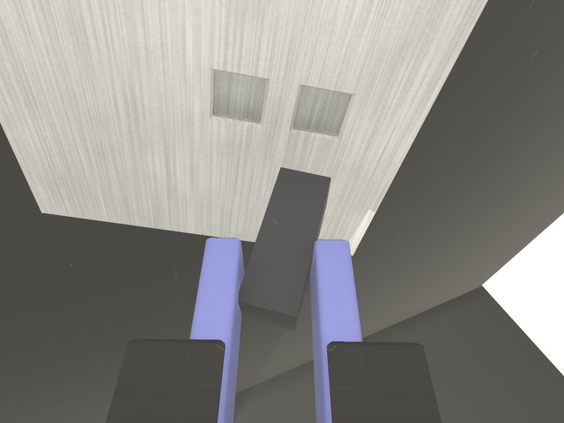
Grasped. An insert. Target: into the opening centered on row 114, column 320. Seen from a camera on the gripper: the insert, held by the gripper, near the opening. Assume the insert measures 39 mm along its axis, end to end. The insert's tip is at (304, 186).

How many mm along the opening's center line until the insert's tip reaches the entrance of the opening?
16.4 mm
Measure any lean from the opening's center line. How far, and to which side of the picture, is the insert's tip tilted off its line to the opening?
14° to the right
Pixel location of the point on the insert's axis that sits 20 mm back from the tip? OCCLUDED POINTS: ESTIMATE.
(287, 247)
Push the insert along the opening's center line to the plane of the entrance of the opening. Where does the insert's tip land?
(304, 151)
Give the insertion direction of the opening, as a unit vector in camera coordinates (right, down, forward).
[0.04, -0.74, 0.68]
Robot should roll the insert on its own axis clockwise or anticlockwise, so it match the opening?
clockwise
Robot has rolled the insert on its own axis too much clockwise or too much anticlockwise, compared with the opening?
anticlockwise
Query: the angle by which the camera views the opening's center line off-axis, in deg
33
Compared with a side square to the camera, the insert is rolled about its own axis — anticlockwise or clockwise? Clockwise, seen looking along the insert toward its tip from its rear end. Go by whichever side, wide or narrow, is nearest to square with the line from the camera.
anticlockwise
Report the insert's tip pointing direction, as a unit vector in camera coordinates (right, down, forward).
[0.26, -0.84, 0.48]
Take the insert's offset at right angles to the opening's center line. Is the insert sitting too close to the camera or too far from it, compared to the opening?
Too far
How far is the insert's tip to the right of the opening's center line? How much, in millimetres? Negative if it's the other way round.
-5.1
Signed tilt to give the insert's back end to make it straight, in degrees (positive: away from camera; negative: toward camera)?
-12°
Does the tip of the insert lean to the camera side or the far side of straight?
It leans to the camera side, by 12°.
